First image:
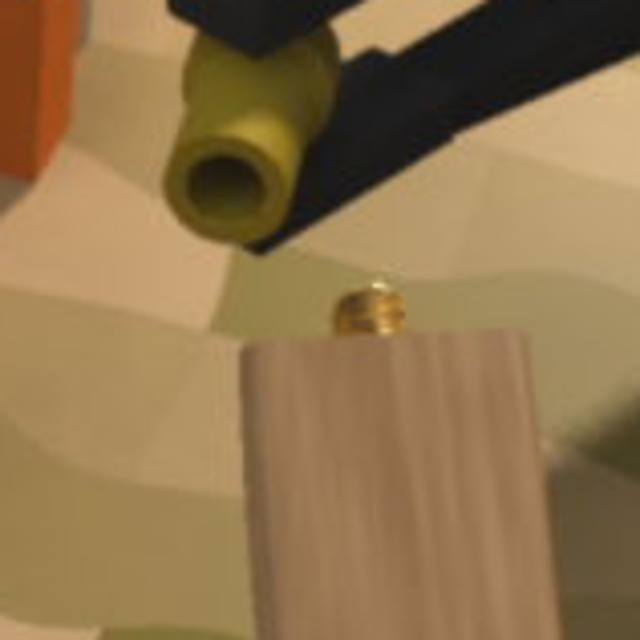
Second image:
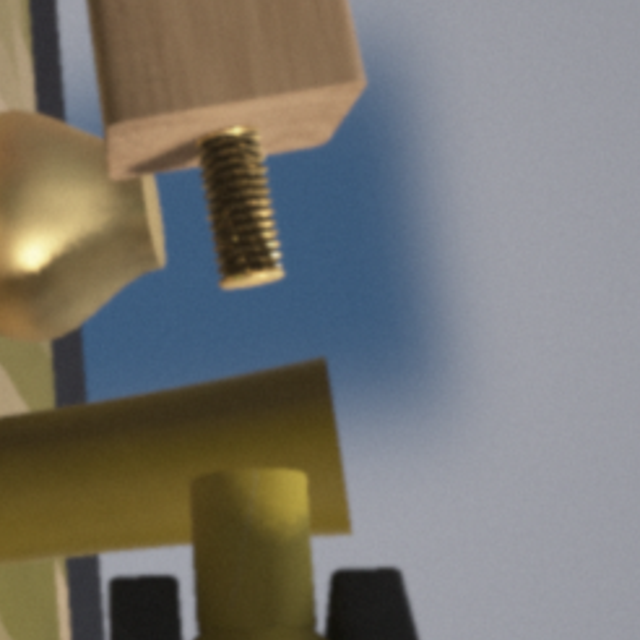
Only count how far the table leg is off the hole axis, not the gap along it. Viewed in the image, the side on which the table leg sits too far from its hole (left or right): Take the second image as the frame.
Right
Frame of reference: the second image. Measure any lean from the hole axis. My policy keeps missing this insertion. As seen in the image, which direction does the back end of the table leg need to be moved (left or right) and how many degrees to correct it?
Right, 6 degrees
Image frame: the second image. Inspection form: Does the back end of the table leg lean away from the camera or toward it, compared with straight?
The back end leans 12° toward the camera.
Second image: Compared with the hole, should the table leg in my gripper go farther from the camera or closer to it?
It should go farther from the camera.
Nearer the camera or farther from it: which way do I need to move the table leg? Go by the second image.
Farther from it.
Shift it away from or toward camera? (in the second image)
Away
